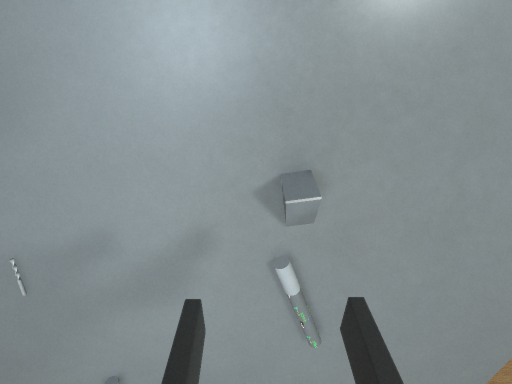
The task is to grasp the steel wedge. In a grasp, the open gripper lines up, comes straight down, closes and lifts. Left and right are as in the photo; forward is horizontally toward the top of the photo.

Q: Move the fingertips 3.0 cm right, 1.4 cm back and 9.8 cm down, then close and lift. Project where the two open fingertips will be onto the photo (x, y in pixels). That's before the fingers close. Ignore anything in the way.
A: (262, 210) and (343, 209)

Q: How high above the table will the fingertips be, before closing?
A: 2.9 cm

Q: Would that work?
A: Yes
